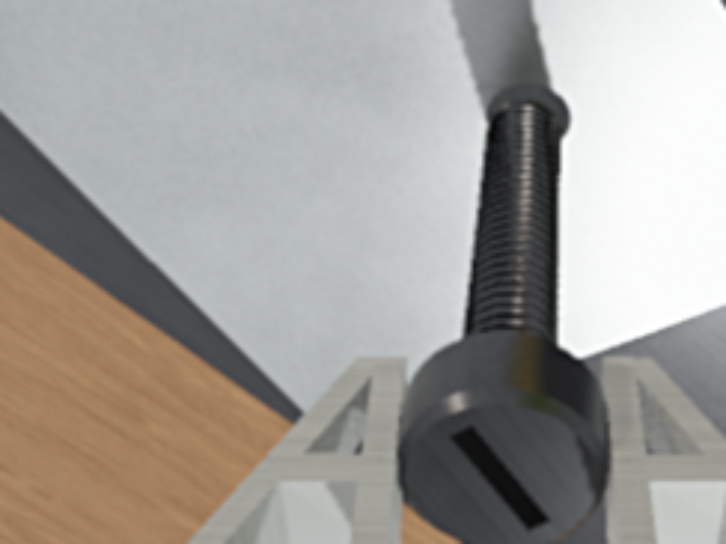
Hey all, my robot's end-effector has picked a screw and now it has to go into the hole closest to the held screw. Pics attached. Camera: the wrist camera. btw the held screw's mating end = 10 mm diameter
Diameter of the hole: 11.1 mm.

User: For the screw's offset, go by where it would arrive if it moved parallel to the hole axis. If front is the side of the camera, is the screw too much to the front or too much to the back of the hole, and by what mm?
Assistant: Too much to the back, 0.8 mm.

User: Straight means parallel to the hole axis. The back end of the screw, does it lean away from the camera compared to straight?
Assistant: No

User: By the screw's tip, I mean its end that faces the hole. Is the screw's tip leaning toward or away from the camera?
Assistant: It's leaning away from the camera.

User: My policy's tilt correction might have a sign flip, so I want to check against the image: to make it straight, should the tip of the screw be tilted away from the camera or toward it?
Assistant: The tip should be tilted toward the camera.
